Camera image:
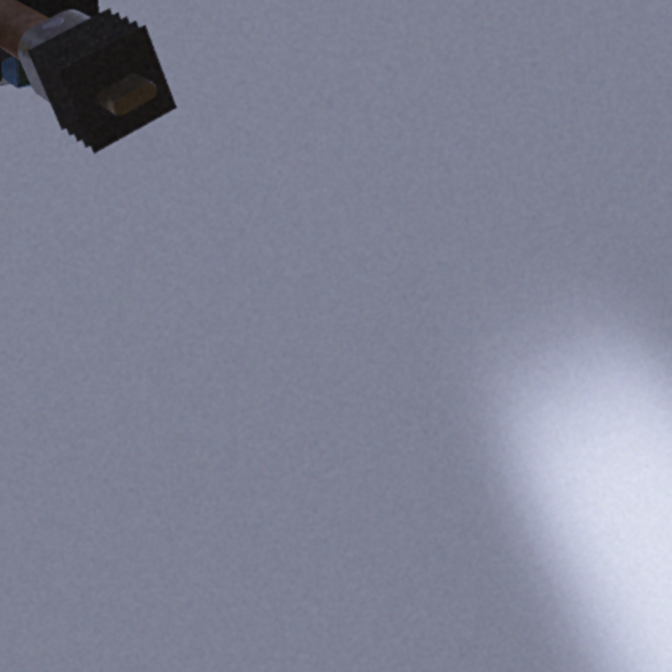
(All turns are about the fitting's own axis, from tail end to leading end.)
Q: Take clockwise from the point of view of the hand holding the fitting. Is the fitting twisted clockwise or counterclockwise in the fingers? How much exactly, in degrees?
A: Clockwise, 18.9°
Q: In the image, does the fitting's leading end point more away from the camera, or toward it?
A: Toward
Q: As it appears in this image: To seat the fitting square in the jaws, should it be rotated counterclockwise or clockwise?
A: Clockwise
